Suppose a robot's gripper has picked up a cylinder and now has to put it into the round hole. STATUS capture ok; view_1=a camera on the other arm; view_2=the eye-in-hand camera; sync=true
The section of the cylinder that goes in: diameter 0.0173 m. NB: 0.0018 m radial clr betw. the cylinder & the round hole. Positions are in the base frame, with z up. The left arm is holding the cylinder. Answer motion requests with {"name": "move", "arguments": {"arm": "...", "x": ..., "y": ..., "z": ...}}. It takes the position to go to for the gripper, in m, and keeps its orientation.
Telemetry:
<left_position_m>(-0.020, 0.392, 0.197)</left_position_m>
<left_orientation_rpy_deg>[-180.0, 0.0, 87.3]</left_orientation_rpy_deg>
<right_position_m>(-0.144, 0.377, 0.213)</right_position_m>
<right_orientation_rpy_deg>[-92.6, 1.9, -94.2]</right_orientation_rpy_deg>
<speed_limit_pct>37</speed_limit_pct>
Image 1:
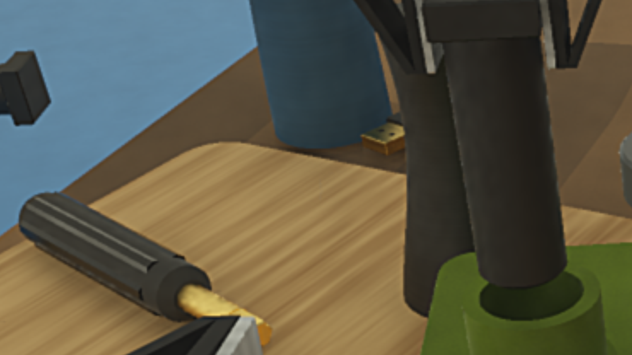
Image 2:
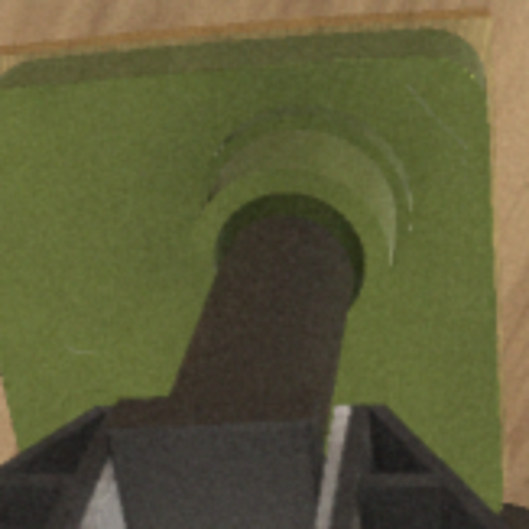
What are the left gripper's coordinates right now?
(-0.020, 0.392, 0.197)
